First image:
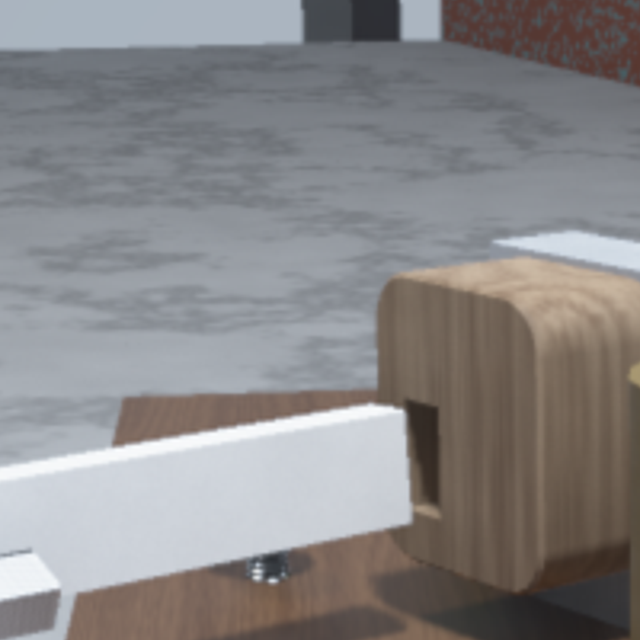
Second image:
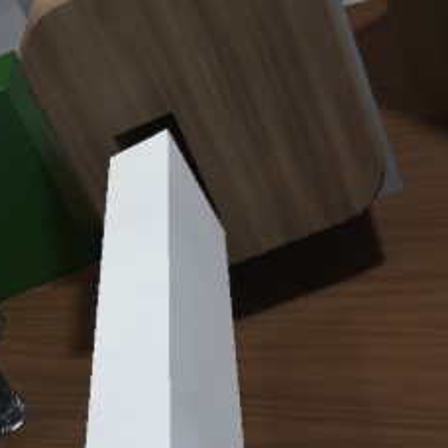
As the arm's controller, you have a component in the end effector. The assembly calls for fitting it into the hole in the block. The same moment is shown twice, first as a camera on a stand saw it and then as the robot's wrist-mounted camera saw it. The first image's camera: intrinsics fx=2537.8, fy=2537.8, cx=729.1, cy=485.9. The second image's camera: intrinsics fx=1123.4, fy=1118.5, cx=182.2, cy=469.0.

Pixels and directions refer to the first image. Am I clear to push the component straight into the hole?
Not yet. Twist the component 4° clockwise, as seen from its back end. Then slide it straight in.
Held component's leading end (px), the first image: (391, 463)
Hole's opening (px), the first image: (422, 458)
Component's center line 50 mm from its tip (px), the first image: (182, 503)
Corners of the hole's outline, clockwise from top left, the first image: (403, 397), (438, 407), (441, 519), (406, 508)
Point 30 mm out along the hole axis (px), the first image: (302, 480)
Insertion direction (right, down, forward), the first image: [0.74, -0.16, 0.65]
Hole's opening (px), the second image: (168, 178)
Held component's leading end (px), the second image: (168, 195)
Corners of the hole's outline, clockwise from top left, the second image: (113, 136), (172, 111), (221, 218), (164, 240)
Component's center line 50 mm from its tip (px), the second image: (170, 336)
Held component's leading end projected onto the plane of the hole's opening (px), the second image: (168, 177)
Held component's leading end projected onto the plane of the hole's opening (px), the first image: (422, 458)
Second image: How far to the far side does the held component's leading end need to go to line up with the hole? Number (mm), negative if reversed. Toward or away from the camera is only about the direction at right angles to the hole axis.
0
